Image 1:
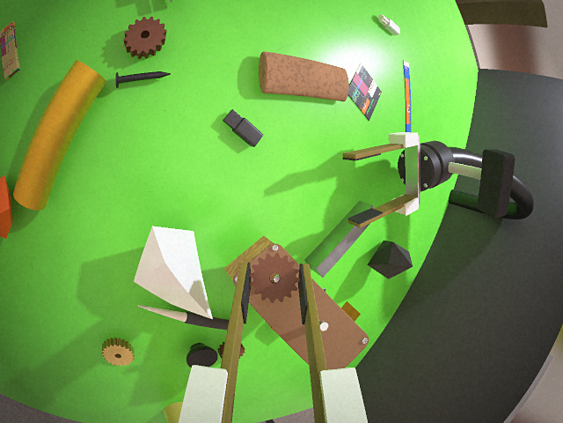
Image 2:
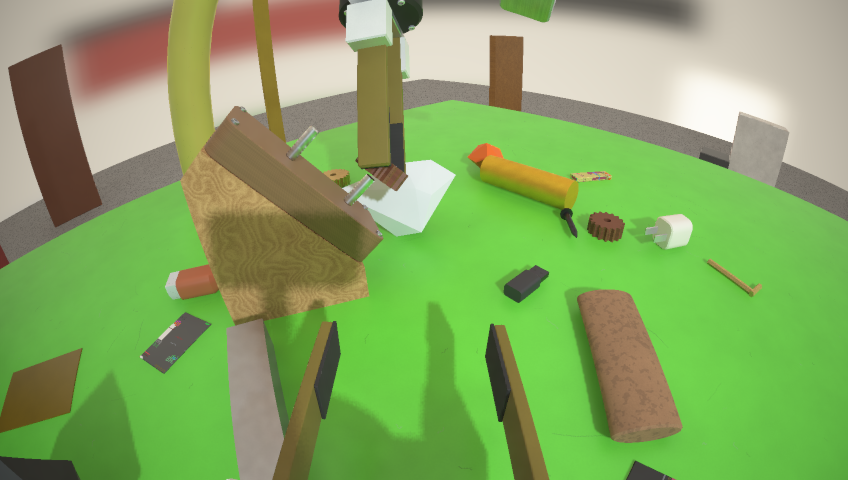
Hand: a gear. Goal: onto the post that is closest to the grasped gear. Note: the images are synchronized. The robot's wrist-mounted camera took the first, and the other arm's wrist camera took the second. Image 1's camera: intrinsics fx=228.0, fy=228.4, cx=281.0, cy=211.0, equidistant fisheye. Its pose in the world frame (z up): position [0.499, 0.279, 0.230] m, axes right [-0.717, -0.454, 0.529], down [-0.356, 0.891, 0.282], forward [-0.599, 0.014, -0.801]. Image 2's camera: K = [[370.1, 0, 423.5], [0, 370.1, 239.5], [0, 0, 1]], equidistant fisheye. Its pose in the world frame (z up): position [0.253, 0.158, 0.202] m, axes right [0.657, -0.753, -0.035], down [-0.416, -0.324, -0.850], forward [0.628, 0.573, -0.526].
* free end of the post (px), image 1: (278, 279)
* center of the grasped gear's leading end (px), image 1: (274, 277)
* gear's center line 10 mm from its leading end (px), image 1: (274, 277)
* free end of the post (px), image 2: (371, 176)
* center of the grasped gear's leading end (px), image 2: (375, 176)
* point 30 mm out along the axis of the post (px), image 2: (404, 141)
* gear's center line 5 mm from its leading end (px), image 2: (380, 169)
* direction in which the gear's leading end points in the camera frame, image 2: [-0.61, 0.79, 0.12]
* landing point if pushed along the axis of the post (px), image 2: (373, 178)
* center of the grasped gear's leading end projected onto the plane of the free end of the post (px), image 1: (274, 277)
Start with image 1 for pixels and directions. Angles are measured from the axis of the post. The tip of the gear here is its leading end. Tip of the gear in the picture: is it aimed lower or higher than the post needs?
higher
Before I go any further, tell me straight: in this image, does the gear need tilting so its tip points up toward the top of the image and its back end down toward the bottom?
No
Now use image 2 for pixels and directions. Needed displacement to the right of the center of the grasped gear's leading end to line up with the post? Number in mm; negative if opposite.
-1.8
